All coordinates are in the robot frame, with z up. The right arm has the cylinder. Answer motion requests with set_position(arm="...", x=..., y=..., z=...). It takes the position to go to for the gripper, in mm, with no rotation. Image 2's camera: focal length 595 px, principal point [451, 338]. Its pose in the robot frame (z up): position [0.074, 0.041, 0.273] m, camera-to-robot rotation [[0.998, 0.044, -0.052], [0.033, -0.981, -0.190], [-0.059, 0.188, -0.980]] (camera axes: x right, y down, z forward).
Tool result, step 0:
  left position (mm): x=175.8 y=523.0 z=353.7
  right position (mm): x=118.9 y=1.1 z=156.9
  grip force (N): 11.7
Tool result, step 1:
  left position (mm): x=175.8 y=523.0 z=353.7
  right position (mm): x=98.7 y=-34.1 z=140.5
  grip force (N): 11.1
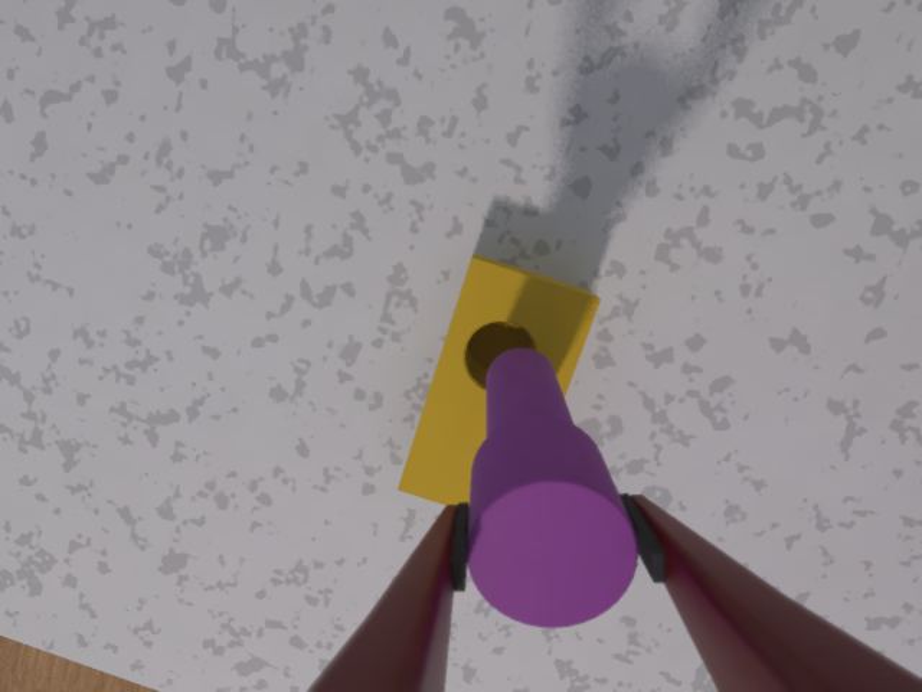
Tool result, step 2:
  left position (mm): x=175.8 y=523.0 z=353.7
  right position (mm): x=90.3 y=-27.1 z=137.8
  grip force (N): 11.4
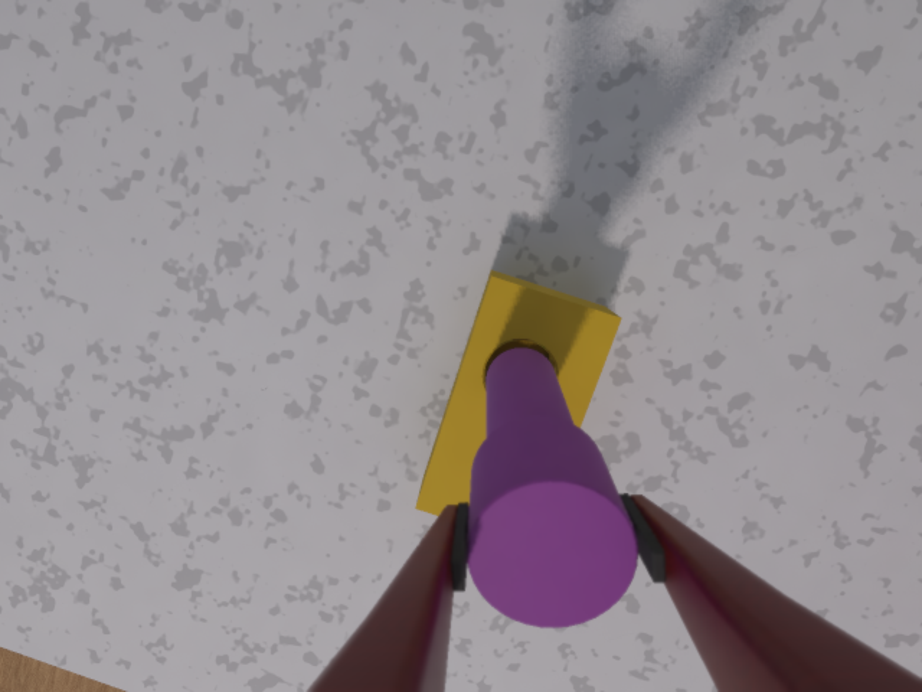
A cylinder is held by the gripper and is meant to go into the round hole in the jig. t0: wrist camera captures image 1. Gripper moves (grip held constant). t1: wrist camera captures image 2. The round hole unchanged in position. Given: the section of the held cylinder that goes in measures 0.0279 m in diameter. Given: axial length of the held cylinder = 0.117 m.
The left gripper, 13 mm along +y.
set_position(arm="left", x=175.8, y=536.0, z=353.7)
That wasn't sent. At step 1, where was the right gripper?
x=98.7 y=-34.1 z=140.5
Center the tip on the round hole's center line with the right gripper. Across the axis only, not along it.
set_position(arm="right", x=90.4, y=-26.4, z=137.8)
